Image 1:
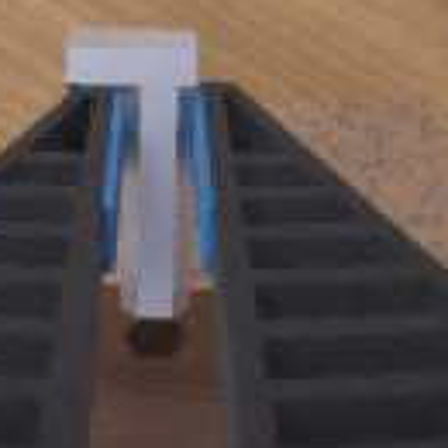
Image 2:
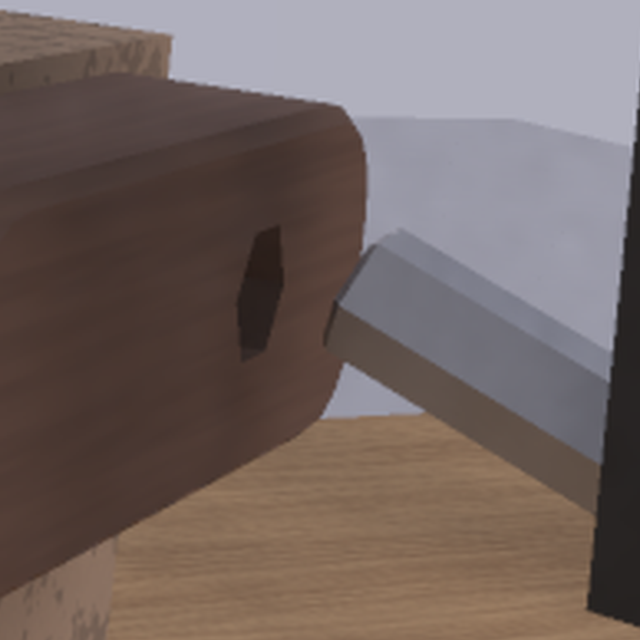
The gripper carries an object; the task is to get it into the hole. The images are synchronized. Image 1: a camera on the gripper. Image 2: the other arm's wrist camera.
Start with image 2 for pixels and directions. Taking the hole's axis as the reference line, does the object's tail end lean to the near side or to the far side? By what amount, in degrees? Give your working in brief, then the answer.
If it were straight, the object would be seen about 75° from end-on
It's seen about 79° from end-on
Its tail end leans 79 - 75 = 4° to the far side, so its tip points to the near side
Answer: 4° to the far side

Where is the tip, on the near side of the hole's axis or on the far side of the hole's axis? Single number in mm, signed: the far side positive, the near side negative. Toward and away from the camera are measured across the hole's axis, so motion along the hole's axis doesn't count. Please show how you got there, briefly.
Image 2: tip at [356, 284], hole at [260, 293]
Image 1: tip at [155, 311], hole at [156, 336]
Let g be the gap along the axis, d the offset away from image 2's camera, and s the offset downward in image 2
s ≈ -1.6 mm
In image 2 it looks 5.6 mm out along the axis: 0.96 g + 0.29 d = 5.6
In image 1 it looks 0.0 mm across the axis (right is positive): -0.95 d + 0.31 s = 0.0
Solving: g = 6.0 mm, d = -0.5 mm
Answer: -0.5

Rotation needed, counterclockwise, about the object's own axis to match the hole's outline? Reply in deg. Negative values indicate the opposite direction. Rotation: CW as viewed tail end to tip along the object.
-6

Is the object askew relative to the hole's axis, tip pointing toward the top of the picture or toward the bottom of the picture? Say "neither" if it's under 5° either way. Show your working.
Tip at [356, 284]
10 mm back along its center line: [498, 370]
If it were straight, that would be at [517, 312]
The difference has a component of 60.6 px toward the bottom of the picture
At about 16.75 px/mm, that's 60.6 / 16.75 = 3.6 mm
Its tail end leans asin(3.6 / 10) = 21° that way, so its tip points toward the top of the picture
Answer: Up

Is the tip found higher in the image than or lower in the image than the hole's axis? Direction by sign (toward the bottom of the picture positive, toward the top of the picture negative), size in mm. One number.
-1.6

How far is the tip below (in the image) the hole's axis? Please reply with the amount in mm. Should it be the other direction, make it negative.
-1.6
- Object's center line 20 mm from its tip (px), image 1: [157, 162]
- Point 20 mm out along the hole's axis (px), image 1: [151, 218]
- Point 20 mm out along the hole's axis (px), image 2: [581, 350]
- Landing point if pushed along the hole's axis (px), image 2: [262, 267]
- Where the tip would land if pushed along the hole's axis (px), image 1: [156, 344]

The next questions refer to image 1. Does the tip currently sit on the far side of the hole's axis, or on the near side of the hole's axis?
Near side
